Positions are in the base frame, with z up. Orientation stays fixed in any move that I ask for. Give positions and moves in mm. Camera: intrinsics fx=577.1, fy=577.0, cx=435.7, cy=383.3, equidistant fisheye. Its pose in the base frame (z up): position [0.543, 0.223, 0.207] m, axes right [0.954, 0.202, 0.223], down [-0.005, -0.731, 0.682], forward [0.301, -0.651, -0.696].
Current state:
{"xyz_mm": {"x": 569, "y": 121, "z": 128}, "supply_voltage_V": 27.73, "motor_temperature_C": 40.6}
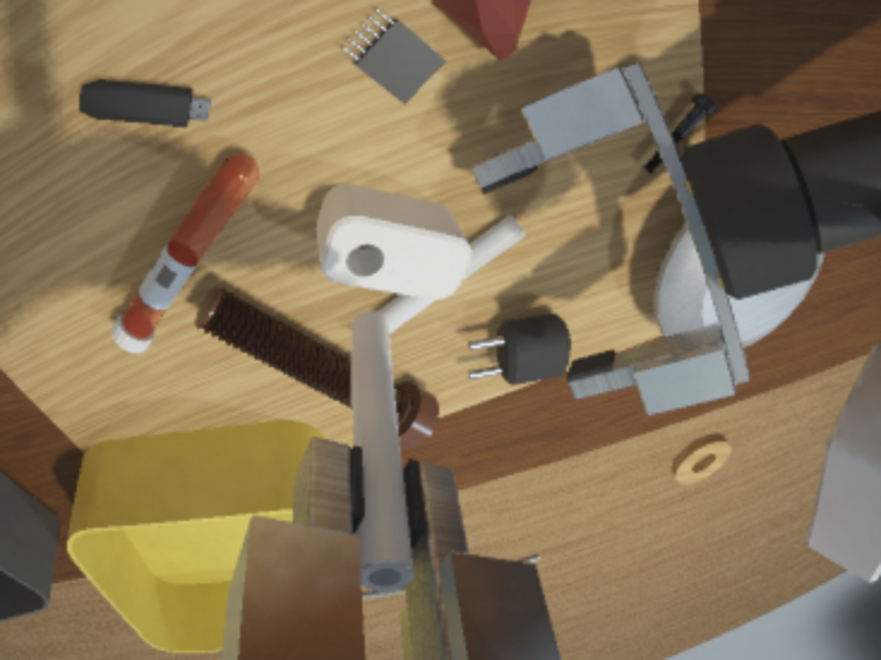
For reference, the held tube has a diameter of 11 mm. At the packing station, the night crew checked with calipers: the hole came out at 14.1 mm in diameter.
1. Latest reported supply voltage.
27.73 V
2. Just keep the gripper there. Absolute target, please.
{"x": 569, "y": 121, "z": 128}
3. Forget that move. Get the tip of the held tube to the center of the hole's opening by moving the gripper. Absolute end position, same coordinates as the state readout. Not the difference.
{"x": 573, "y": 119, "z": 86}
